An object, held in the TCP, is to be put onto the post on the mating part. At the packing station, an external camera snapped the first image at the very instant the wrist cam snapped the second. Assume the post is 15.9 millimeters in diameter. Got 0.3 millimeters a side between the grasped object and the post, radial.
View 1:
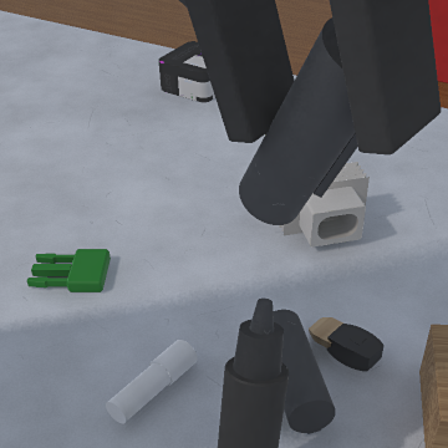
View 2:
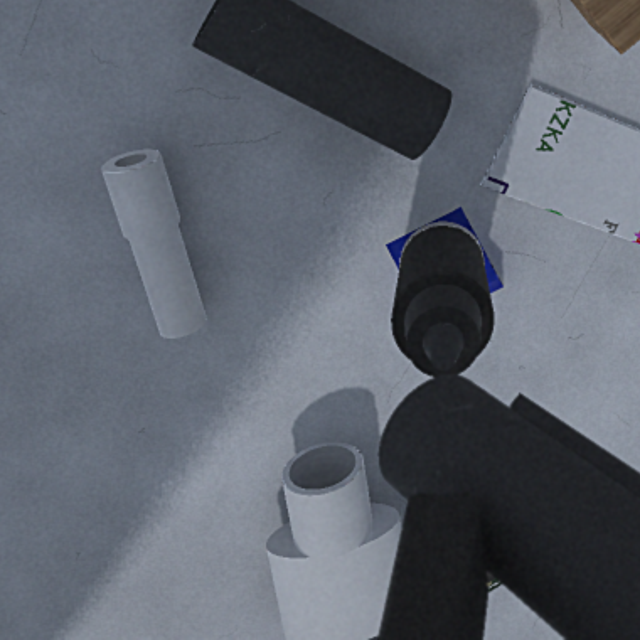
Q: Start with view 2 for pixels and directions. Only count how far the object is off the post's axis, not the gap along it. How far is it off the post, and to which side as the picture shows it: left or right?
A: 2.0 mm to the left
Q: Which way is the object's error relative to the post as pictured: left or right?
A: Left
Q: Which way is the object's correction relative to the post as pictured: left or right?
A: Right
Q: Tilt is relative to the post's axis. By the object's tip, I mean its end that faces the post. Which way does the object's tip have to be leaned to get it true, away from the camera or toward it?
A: Away
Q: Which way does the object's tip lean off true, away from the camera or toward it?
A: Toward
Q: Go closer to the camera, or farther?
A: Closer.
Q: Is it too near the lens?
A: No
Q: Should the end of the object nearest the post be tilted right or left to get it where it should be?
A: right
